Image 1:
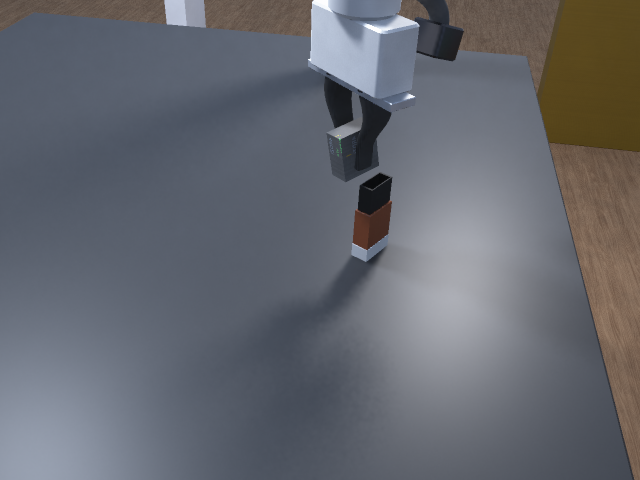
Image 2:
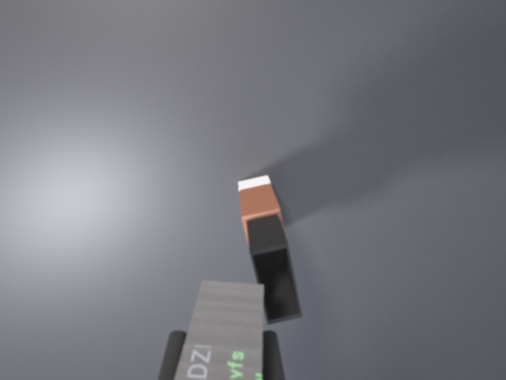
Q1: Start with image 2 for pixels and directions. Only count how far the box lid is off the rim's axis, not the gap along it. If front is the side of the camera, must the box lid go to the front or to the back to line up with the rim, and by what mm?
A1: To the front, 7.1 mm.
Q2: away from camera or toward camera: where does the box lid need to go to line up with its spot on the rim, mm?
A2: toward camera, 7.1 mm
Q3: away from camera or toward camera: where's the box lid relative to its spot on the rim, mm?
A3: away from camera, 7.1 mm
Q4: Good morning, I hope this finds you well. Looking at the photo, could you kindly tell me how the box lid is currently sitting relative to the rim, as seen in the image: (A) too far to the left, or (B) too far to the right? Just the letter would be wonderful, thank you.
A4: A
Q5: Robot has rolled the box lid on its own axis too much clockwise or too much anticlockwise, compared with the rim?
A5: clockwise
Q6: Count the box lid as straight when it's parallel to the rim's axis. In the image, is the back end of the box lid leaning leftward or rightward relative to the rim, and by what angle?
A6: Leftward, 7°
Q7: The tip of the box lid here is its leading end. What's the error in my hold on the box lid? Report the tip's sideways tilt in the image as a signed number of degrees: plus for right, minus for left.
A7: 7°
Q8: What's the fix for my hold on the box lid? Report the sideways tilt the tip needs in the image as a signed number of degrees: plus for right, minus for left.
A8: -7°
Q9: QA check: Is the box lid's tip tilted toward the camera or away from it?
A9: The tip is tilted 7° toward the camera.
